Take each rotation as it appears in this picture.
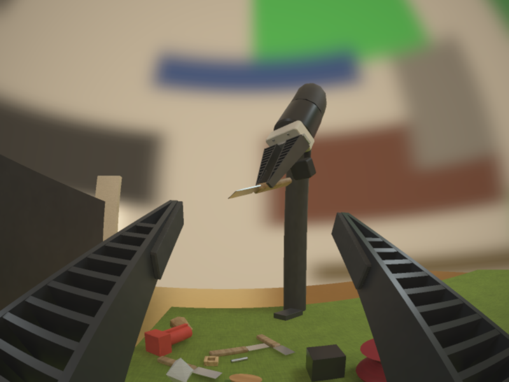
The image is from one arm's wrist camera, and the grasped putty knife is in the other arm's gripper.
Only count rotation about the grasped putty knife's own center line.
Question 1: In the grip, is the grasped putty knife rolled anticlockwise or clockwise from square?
anticlockwise

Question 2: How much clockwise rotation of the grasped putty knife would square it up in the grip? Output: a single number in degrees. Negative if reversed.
+19
